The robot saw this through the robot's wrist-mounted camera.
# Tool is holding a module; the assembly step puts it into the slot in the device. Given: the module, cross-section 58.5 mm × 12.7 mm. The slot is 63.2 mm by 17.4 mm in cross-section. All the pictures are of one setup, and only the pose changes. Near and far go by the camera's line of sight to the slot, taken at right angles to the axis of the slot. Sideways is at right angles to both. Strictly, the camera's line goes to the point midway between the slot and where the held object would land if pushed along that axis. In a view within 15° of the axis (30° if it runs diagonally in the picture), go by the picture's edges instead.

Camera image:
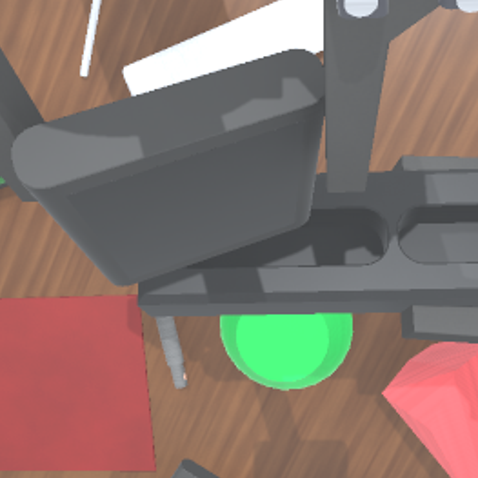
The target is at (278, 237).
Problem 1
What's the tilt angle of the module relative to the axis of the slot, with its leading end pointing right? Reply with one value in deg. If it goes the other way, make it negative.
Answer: -4

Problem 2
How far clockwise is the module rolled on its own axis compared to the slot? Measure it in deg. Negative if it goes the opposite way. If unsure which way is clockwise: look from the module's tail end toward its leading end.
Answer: -20

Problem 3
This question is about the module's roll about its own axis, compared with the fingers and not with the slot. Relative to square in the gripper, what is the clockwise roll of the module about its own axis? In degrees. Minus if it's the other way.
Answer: -20

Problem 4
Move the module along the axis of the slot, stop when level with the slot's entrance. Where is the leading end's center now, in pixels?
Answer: (214, 247)

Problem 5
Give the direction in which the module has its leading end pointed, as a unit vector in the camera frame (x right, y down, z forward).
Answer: [-0.03, 0.33, 0.94]

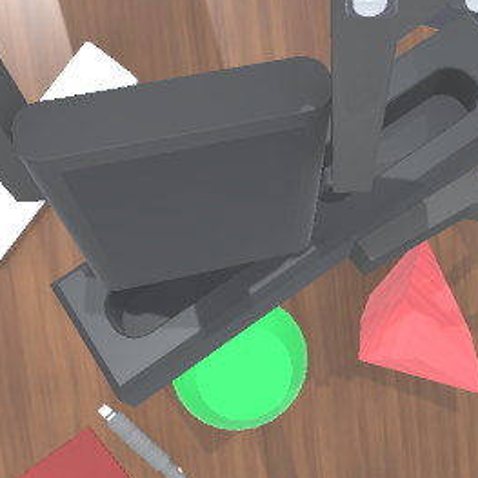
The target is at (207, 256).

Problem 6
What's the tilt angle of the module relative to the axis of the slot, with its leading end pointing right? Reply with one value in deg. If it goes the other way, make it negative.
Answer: -6

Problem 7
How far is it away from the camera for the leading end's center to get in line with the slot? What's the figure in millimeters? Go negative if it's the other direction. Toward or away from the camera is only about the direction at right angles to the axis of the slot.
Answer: 0.7

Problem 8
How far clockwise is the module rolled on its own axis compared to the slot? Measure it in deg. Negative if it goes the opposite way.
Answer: 22

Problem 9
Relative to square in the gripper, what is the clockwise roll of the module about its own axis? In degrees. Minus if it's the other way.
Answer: -14

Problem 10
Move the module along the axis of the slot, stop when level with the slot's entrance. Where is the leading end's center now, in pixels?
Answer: (210, 258)

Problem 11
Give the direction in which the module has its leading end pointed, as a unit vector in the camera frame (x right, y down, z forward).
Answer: [-0.04, 0.42, 0.91]

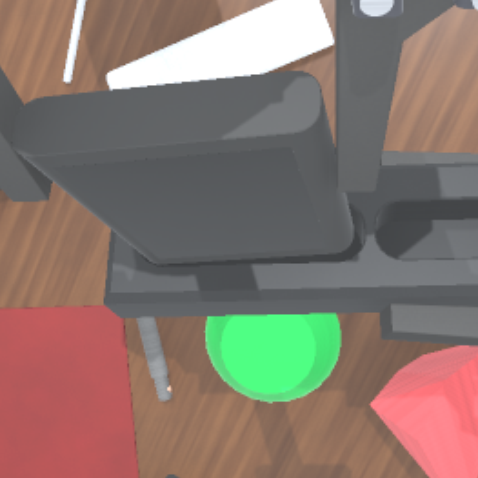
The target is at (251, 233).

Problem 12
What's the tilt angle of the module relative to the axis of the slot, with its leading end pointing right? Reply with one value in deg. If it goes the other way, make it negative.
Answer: 6

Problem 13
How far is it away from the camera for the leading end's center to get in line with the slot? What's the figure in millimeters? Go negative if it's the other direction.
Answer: 2.2

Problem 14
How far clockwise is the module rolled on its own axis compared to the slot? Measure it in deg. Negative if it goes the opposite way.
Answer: 0

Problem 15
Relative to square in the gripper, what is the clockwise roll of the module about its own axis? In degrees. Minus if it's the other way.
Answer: 0

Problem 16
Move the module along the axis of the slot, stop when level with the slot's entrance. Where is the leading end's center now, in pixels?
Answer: (248, 241)

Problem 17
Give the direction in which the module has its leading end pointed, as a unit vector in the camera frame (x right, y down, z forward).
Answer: [0.17, 0.34, 0.92]

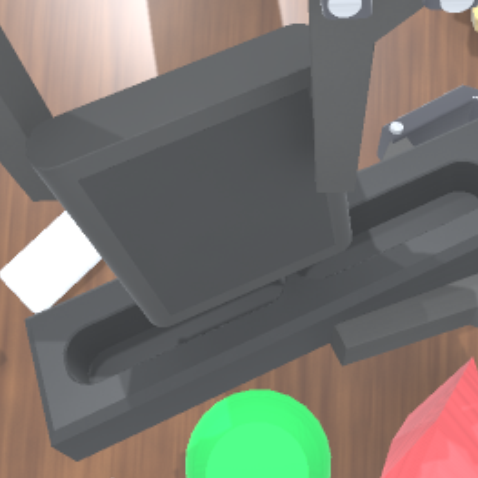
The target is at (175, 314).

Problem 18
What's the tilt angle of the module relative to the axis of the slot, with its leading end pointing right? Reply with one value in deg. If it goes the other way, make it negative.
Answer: 0

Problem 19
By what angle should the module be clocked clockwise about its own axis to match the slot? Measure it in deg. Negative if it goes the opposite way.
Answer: -1

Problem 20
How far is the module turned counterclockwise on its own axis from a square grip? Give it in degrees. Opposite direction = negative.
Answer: 22

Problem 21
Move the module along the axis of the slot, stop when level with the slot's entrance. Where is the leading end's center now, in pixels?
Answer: (254, 282)

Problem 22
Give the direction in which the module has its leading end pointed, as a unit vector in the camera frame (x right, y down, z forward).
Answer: [0.14, 0.54, 0.83]

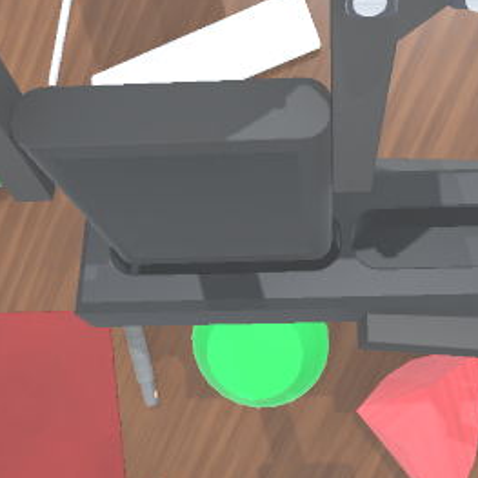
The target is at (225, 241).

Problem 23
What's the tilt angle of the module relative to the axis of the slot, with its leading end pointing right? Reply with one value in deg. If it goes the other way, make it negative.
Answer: 0

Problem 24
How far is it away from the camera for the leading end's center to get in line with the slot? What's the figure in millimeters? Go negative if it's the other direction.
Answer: 0.0

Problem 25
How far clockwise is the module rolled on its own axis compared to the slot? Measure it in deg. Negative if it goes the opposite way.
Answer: 0

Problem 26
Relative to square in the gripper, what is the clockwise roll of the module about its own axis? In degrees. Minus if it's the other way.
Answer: 0

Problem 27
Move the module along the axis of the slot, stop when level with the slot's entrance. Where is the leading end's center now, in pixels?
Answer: (225, 241)

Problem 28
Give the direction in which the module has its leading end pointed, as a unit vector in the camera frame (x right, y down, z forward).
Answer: [0.05, 0.36, 0.93]

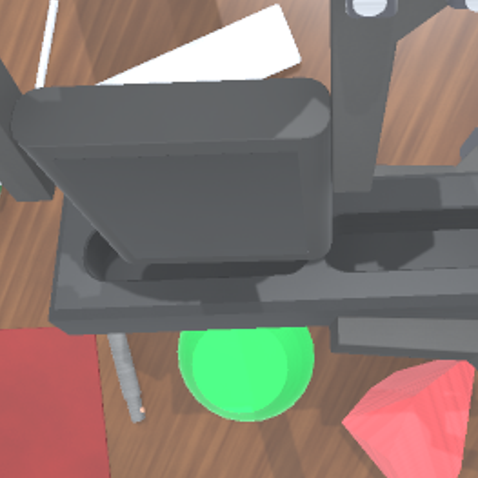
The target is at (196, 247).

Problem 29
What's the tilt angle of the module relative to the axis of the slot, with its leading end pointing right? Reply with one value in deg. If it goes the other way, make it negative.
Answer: 1

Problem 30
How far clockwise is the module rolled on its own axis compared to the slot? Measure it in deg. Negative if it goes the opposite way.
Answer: 1

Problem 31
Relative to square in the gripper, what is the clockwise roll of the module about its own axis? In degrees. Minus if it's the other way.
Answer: 0

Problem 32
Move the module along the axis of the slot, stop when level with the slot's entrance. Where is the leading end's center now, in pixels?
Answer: (226, 245)

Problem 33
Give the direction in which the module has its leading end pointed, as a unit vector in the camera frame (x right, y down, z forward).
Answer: [0.05, 0.36, 0.93]

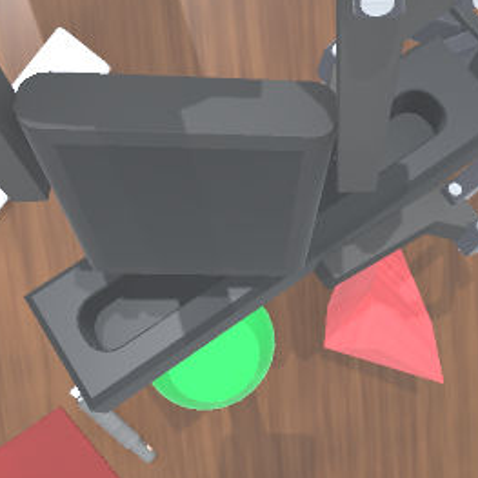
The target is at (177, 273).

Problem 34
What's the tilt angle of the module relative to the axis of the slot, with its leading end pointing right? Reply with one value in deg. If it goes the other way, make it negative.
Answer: -5

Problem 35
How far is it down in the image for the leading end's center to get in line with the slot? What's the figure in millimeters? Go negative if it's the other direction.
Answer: 1.8

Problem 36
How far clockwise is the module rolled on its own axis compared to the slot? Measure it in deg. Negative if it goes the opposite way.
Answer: 35

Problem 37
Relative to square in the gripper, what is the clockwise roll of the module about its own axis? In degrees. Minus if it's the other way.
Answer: -1

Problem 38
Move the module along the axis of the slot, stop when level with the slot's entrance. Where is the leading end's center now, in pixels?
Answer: (206, 267)

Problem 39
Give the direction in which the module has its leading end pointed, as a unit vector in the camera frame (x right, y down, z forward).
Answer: [-0.08, 0.44, 0.89]

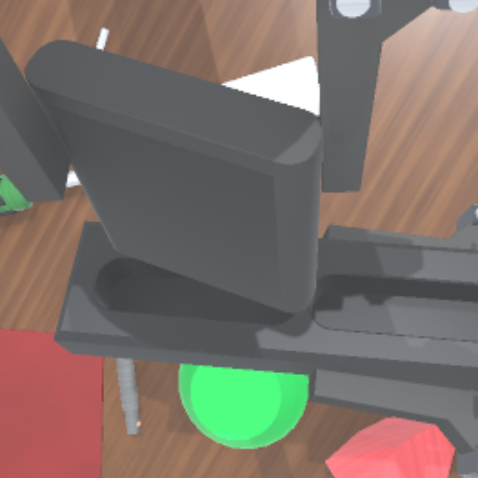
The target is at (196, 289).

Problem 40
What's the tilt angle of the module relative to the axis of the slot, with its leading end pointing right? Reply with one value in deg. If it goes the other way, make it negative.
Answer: -4

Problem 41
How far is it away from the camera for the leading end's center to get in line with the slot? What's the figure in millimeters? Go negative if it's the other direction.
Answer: 4.8

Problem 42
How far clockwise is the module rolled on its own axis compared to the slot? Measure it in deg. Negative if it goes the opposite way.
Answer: 15

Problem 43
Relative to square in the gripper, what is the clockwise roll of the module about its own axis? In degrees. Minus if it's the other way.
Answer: 21

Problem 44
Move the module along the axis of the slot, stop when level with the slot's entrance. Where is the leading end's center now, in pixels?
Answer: (223, 292)

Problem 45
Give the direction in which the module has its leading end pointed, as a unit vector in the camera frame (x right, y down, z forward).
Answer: [0.01, 0.49, 0.87]
